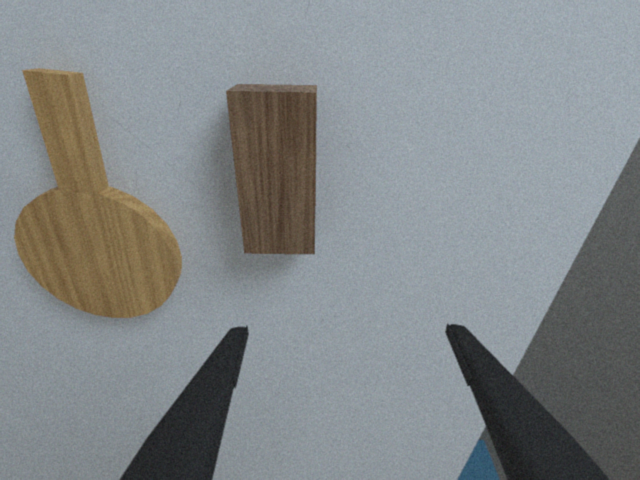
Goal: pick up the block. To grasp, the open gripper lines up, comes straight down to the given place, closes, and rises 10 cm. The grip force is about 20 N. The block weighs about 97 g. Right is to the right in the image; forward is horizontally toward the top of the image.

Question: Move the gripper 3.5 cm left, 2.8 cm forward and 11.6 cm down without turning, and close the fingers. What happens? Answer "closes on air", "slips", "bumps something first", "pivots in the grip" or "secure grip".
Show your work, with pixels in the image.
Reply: Open fingertips: (224, 177) and (351, 175)
Their height above the table: 0.5 cm
Way in: clear.
The fingers overlap it by 2.6 cm from their tips.
Width at the pads: 4.8 cm
Once gripped, the pads press on it head-on.
Weight: about 97 g
Center of mass: (278, 174), 0.5 cm horizontally from the middle of where it's gripped
The pads can hold that.
Answer: secure grip
